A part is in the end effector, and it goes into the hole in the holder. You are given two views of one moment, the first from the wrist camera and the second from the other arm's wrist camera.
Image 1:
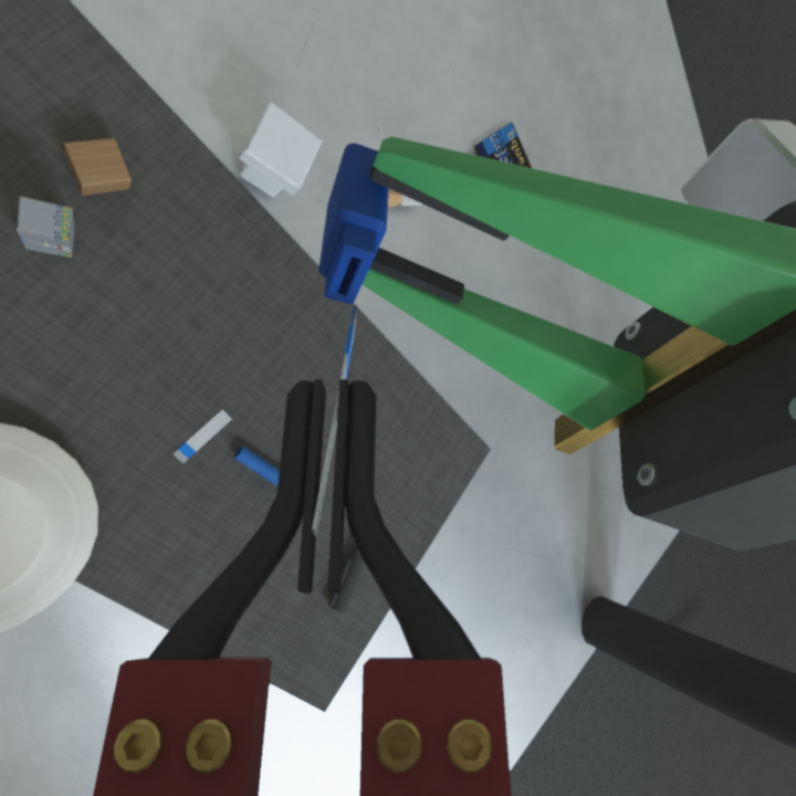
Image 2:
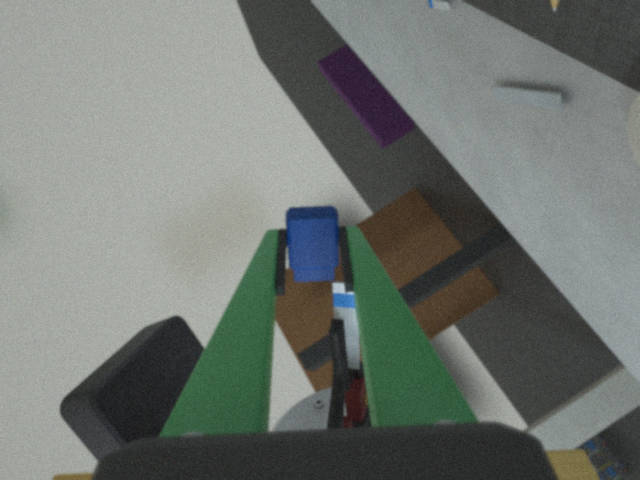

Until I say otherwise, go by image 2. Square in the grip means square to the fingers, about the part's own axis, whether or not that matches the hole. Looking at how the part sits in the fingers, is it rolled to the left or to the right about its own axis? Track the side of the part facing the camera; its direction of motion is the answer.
right
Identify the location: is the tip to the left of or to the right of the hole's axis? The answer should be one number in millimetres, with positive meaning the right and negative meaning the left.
10.2
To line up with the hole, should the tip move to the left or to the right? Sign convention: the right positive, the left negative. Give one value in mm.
-10.2
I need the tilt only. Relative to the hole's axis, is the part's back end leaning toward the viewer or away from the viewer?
away
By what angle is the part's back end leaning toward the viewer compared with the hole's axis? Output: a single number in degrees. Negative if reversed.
-4.3
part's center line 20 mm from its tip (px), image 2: [346, 329]
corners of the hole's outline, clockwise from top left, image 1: [351, 257], [360, 260], [345, 296], [336, 294]
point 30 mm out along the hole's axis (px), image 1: [331, 448]
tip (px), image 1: [353, 320]
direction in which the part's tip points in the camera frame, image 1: [0.10, -0.87, 0.49]
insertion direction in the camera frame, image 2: [-0.03, -0.89, -0.45]
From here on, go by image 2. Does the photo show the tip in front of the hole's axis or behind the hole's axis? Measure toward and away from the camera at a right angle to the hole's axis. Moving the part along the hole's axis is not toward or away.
in front
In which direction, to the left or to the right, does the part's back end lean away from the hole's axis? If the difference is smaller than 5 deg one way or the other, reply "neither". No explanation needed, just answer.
neither
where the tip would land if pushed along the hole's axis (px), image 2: [345, 282]
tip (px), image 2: [345, 283]
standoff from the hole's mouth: 0.2 mm
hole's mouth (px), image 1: [348, 278]
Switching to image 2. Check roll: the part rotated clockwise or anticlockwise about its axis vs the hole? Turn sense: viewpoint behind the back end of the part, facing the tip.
anticlockwise
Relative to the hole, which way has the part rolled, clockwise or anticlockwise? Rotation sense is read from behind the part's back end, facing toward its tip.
anticlockwise
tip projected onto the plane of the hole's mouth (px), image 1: [354, 319]
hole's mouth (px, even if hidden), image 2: [314, 277]
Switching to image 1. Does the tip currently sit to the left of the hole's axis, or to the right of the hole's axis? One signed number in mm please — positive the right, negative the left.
1.6
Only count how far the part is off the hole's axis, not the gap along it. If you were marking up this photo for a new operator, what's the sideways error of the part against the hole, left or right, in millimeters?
Right, 1.6 mm
